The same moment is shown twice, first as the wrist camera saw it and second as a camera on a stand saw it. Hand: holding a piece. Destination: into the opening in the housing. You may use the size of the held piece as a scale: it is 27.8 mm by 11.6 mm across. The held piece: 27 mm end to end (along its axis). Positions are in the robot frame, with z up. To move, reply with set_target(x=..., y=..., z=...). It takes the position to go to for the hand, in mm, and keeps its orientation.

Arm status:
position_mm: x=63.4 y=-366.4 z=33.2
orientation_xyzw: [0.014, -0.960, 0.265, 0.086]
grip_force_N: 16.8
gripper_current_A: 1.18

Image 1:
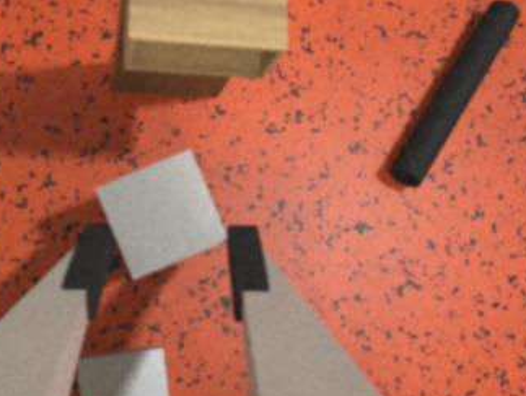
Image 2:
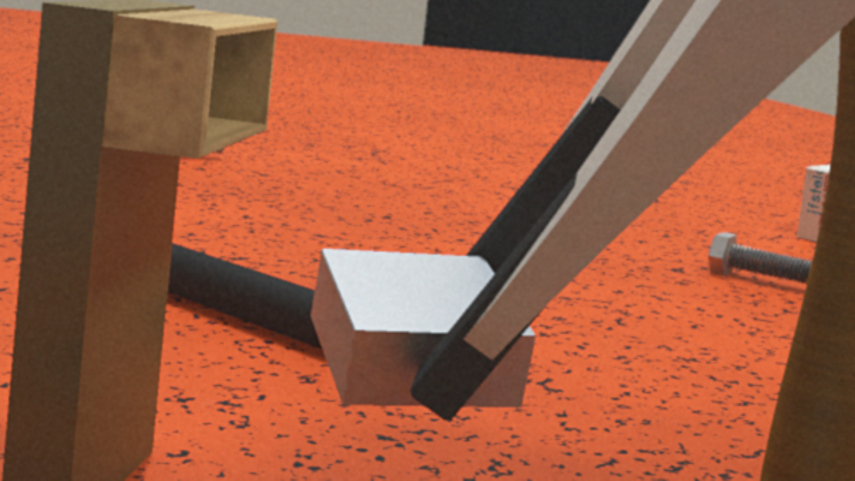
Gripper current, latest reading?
1.18 A
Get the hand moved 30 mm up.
set_target(x=63.4, y=-366.4, z=63.2)
